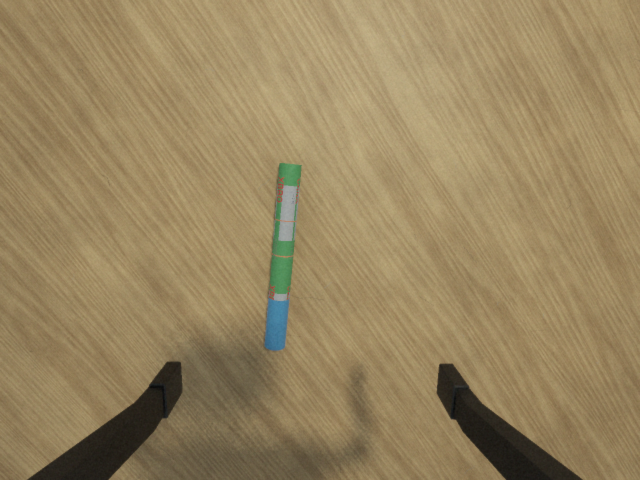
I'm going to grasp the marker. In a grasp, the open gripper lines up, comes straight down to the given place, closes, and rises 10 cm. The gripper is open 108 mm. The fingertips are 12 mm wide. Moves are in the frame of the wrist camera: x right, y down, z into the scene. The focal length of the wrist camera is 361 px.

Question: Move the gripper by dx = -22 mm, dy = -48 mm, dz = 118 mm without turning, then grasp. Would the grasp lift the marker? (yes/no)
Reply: yes
